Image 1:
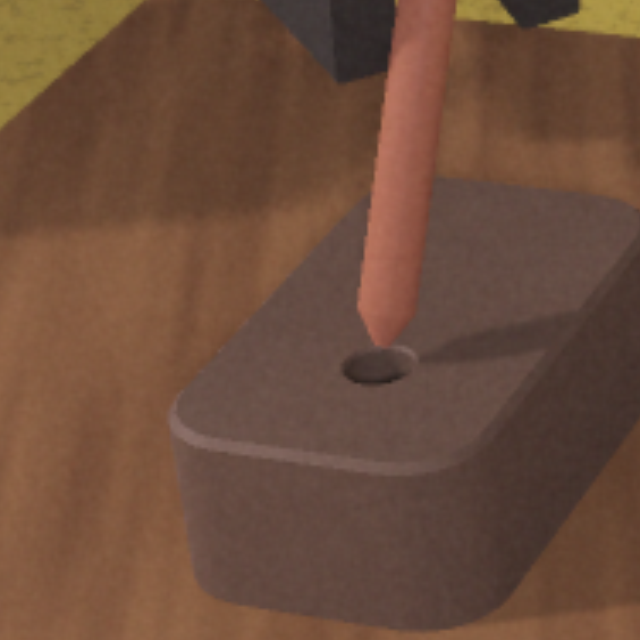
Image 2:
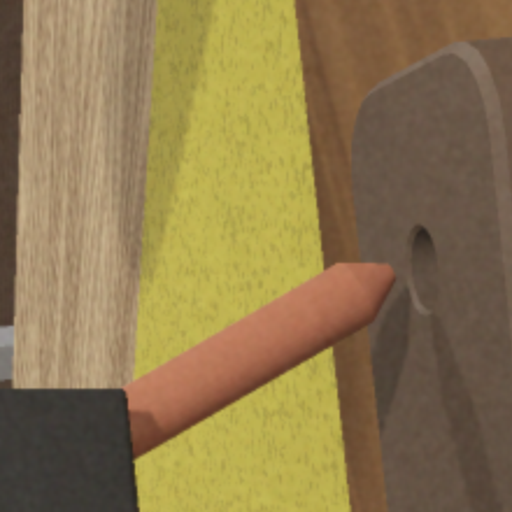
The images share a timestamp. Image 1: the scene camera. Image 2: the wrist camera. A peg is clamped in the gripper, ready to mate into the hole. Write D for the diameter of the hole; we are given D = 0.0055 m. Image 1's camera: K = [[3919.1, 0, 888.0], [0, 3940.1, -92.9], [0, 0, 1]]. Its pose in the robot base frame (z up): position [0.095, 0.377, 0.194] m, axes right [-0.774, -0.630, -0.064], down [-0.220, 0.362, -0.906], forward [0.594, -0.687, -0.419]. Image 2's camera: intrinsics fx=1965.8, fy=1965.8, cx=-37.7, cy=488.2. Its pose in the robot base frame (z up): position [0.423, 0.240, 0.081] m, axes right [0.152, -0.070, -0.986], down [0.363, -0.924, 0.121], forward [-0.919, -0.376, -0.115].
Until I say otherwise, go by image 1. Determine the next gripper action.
Tilt the peg's rear end 15 degrees left and 18 degrees toward the camera, pivoting on its tip. Then slide it straight in.
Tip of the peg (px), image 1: x=382, y=345
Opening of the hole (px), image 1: x=379, y=364
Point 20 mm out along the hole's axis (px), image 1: x=349, y=140
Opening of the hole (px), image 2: x=421, y=270
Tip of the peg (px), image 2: x=391, y=272
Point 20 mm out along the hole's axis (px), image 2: x=128, y=303
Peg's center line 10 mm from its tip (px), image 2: x=261, y=346
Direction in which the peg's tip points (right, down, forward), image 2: [0.87, -0.50, 0.02]
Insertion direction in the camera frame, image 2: [0.99, -0.12, 0.11]
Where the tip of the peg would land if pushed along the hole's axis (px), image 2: x=418, y=268
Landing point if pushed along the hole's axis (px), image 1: x=385, y=366
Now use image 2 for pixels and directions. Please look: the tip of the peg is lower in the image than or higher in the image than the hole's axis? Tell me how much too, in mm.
0.1 mm higher
